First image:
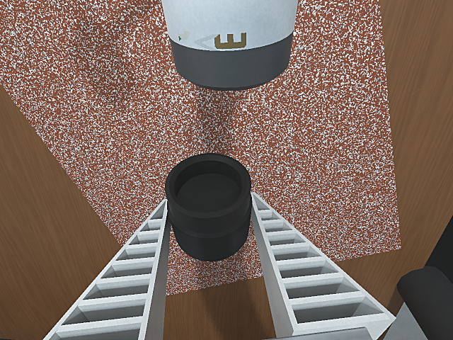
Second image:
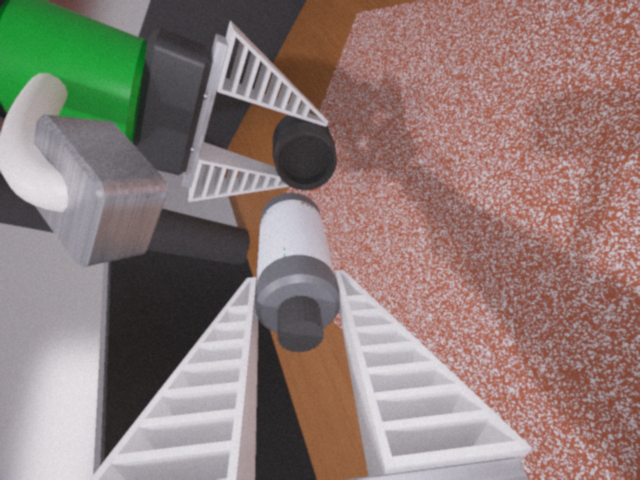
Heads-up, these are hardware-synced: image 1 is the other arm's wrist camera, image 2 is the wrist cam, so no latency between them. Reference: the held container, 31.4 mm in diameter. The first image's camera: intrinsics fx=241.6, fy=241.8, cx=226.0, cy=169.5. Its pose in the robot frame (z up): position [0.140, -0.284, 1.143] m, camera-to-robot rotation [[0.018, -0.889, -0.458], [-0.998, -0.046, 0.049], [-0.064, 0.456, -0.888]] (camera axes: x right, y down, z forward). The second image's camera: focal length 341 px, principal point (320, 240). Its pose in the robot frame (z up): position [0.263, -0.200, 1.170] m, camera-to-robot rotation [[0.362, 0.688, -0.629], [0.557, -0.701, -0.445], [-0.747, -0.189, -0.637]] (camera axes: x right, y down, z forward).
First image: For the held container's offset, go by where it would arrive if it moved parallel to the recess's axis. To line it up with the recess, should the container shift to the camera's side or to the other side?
the other side
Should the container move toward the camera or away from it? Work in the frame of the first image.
away
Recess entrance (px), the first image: (208, 181)
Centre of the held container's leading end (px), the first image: (231, 66)
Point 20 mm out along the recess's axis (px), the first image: (205, 149)
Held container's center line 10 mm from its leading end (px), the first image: (230, 27)
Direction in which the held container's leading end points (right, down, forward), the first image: [0.05, 0.68, 0.73]
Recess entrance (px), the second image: (306, 163)
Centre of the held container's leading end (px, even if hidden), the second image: (291, 217)
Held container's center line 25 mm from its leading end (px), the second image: (293, 244)
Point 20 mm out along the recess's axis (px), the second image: (308, 176)
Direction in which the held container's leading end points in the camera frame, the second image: [-0.11, -0.55, 0.83]
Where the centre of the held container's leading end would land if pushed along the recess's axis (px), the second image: (287, 170)
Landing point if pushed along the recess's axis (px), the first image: (230, 195)
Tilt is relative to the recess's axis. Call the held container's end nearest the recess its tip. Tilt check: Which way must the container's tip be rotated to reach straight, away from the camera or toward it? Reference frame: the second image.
The tip must be rotated 3° toward the camera.
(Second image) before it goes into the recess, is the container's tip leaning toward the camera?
no
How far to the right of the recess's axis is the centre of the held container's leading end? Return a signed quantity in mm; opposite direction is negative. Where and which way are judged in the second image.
-13.0
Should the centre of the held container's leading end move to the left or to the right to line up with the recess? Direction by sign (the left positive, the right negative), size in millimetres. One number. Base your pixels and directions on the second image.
-13.0
